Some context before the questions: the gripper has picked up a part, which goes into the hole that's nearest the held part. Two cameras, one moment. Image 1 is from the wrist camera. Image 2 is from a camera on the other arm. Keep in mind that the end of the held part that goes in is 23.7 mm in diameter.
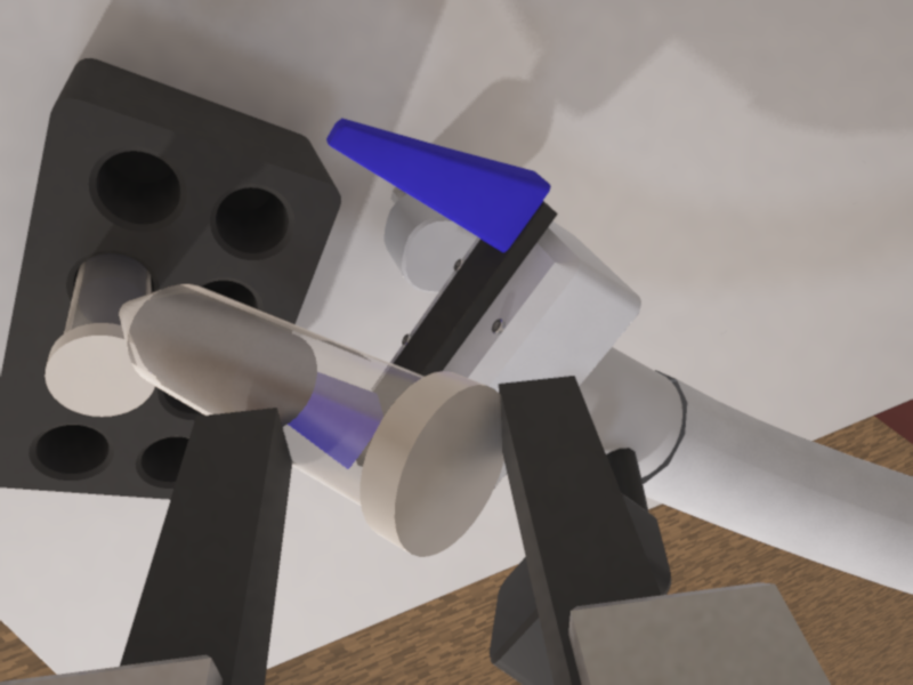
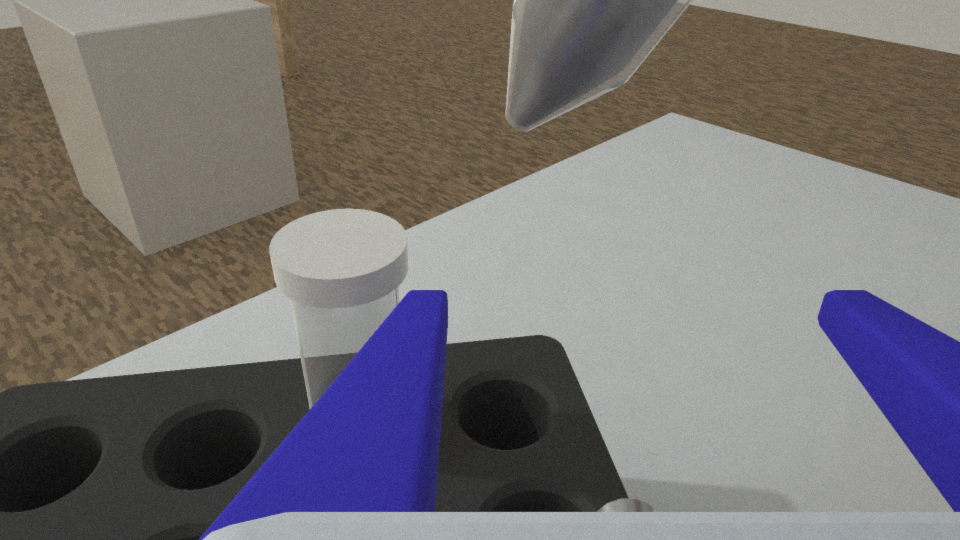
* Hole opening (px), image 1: (139, 190)
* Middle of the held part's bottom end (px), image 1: (131, 312)
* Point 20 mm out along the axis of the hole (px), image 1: (137, 213)
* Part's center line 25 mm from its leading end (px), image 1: (189, 340)
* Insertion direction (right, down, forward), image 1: [-0.35, -0.53, 0.77]
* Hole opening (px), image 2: (504, 407)
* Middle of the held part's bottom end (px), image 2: (519, 119)
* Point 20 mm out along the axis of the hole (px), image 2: (507, 351)
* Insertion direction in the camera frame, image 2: [-0.02, 0.83, 0.56]
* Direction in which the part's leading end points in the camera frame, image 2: [-0.40, 0.49, 0.78]
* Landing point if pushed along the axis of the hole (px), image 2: (501, 410)
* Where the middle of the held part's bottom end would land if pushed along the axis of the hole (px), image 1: (141, 194)
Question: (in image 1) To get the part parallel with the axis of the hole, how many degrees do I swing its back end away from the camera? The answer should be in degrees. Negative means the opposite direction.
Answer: 16
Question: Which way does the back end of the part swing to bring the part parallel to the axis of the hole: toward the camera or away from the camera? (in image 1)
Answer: Away
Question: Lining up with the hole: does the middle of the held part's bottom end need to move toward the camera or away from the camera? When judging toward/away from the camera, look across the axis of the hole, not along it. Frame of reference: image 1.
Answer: Toward
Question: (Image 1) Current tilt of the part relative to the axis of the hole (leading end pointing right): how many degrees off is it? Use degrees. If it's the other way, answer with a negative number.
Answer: -28
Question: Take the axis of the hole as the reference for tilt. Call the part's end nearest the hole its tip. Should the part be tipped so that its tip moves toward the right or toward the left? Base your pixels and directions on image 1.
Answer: Its tip should move toward the right.
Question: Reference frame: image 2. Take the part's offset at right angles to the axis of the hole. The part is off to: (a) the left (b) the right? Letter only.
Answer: a
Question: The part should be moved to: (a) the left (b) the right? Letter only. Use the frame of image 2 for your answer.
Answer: b
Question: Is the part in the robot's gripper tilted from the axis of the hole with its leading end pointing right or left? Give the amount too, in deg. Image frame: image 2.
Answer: 24° left
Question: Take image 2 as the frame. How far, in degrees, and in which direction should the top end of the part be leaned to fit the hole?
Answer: 24° to the left
